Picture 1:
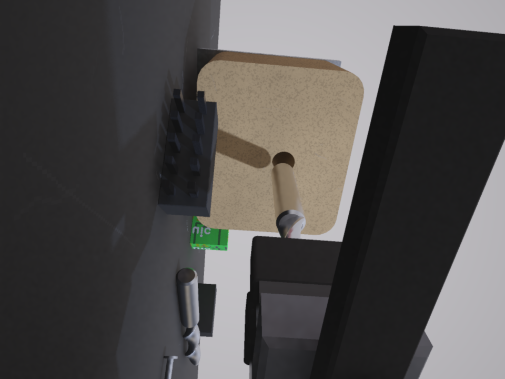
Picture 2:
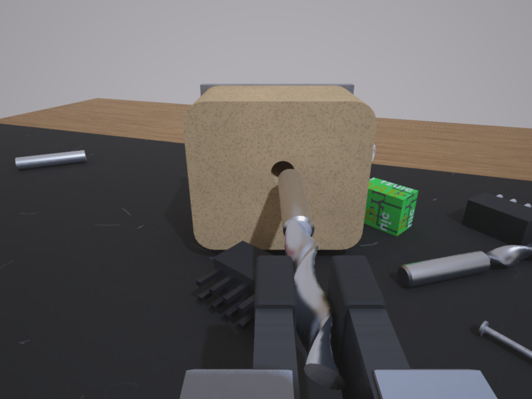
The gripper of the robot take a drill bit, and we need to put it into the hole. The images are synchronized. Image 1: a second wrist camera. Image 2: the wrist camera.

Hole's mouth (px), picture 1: (283, 162)
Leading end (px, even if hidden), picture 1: (282, 172)
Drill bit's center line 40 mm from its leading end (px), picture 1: (289, 217)
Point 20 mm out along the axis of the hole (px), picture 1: (287, 179)
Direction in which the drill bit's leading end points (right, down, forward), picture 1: [0.00, -0.45, 0.89]
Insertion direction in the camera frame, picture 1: [-0.01, -0.44, 0.90]
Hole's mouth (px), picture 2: (282, 172)
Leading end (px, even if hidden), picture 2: (289, 179)
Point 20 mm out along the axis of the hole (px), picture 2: (284, 189)
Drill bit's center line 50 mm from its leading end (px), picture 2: (300, 240)
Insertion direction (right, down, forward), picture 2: [0.00, -0.42, 0.91]
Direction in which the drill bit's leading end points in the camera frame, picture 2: [-0.01, -0.44, 0.90]
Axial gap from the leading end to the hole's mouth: 6.4 mm
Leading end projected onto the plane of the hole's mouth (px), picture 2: (288, 173)
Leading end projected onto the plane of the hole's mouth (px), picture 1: (281, 167)

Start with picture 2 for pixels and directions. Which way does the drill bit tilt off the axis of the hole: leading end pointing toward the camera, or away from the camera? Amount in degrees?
Toward, 1.1 degrees

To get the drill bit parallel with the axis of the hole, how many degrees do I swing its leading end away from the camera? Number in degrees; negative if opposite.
1.1

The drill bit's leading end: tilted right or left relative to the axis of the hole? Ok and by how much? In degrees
Left, 0.7 degrees

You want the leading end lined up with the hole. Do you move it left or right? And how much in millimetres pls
Left, 2.6 mm

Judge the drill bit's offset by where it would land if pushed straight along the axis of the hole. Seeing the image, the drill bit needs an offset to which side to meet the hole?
The left

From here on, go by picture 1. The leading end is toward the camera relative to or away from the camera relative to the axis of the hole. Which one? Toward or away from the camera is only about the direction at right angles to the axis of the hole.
Away

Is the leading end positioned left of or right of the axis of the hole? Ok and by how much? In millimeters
Left, 1.6 mm

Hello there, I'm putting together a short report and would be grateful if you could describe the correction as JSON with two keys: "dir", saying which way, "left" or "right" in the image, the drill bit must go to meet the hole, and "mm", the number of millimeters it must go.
{"dir": "right", "mm": 1.6}
